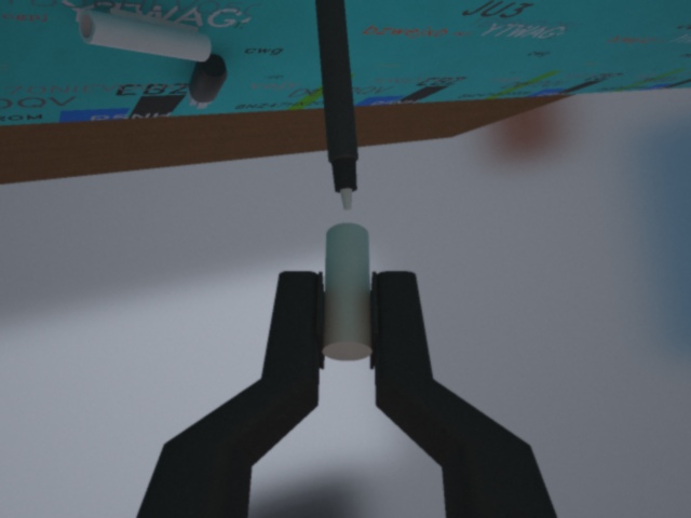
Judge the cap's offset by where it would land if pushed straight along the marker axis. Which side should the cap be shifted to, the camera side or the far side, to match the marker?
The camera side, 3.3 mm.
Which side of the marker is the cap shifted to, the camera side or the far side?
The far side, 3.3 mm.
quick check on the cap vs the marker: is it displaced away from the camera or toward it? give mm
away from the camera, 3.3 mm
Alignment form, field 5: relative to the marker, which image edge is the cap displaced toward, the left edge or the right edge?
Left edge
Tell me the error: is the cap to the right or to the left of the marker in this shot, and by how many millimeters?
To the left, 0.6 millimeters
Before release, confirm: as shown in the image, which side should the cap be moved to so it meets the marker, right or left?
Right
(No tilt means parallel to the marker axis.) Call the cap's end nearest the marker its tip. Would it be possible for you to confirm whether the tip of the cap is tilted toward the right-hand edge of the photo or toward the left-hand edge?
It is tilted toward the right-hand edge.
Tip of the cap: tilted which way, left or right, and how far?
4° to the right
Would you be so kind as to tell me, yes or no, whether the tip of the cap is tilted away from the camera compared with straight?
Yes
